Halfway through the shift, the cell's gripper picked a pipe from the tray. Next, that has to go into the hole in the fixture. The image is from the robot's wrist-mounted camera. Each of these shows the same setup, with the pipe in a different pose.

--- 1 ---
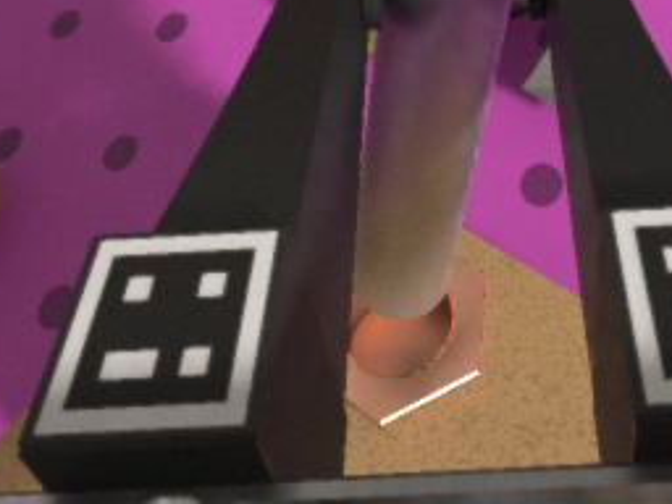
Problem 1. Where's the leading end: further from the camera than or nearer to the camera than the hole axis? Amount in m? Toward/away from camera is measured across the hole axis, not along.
0.0009 m further

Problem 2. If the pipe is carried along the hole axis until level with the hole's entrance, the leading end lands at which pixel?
(406, 308)

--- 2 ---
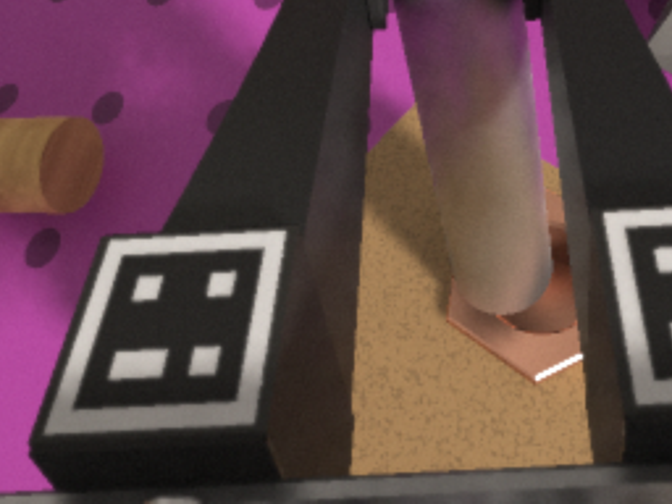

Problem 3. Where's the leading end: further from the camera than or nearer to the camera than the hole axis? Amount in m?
0.0001 m nearer

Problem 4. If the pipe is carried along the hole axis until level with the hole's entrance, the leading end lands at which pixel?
(503, 276)

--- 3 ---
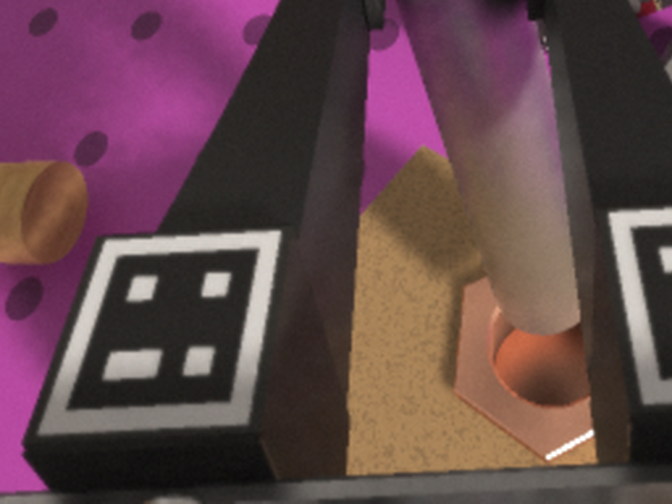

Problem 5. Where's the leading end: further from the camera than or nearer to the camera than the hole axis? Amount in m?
0.0052 m further

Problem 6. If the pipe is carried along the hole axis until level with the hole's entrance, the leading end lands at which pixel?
(545, 314)

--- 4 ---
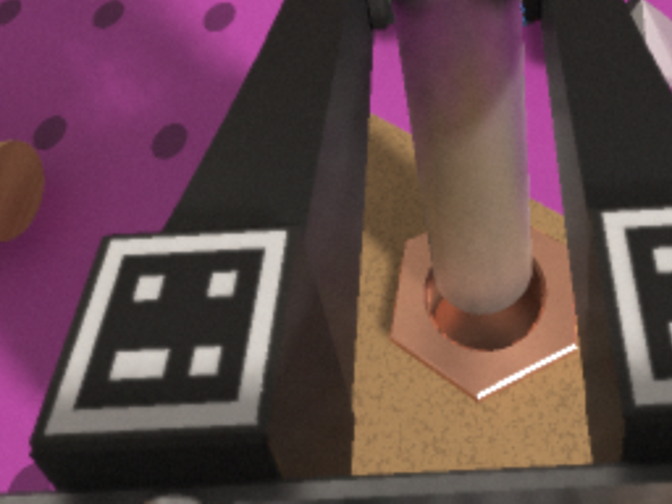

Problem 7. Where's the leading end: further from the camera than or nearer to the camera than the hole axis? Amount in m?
0.0026 m further

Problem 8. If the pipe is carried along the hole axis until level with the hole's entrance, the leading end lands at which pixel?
(483, 277)

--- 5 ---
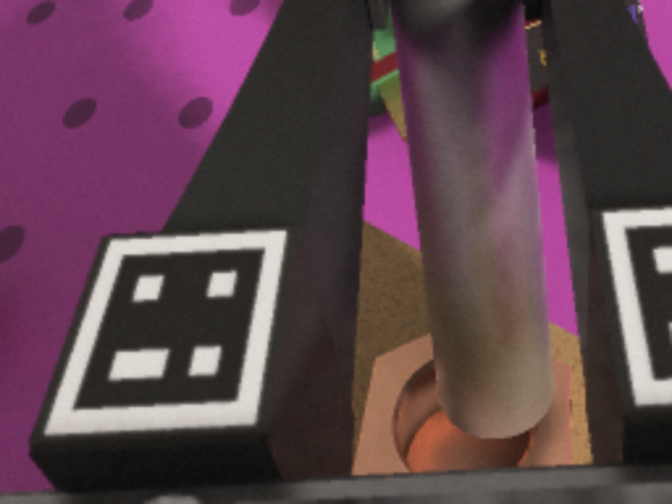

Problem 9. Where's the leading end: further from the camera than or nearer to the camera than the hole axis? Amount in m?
0.0019 m further

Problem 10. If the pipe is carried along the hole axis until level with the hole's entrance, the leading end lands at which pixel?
(497, 400)

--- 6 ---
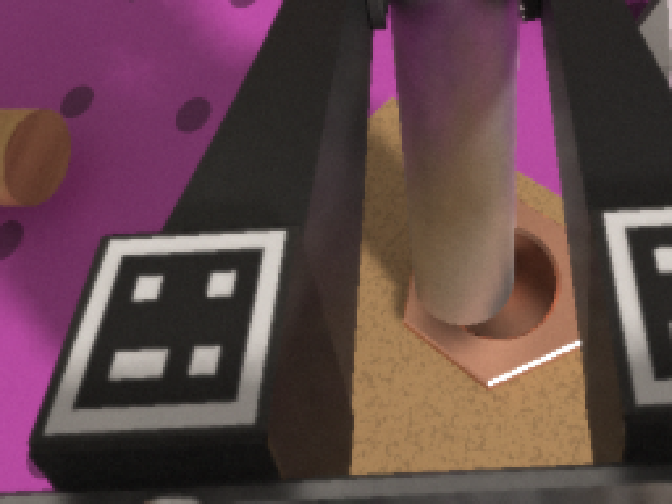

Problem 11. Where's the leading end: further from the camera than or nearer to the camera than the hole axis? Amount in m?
0.0008 m nearer

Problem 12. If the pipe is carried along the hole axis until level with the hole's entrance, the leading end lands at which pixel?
(464, 284)
